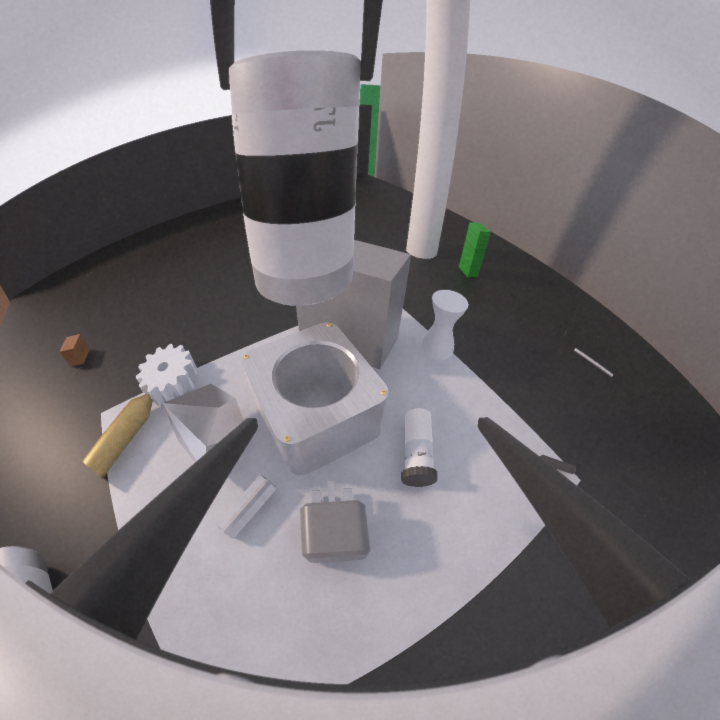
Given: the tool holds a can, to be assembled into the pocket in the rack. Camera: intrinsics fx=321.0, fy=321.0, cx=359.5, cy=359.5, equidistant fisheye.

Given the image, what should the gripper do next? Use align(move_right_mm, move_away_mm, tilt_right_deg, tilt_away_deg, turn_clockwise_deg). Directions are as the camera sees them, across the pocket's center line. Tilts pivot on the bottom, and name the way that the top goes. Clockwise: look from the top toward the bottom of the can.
align(1.8, 2.1, 0, 0, 0)
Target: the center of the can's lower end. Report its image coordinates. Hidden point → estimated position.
[304, 278]
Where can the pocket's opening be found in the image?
[315, 371]
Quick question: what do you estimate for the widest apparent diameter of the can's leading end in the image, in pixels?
89
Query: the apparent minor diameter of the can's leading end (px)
48
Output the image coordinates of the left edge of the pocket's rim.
[274, 375]
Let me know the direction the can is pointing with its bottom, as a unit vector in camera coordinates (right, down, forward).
[-0.04, 0.67, 0.74]
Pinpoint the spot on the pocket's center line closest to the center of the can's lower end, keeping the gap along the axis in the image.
[307, 276]
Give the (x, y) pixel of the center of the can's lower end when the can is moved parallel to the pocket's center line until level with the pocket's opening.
[313, 373]
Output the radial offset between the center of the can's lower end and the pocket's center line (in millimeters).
3
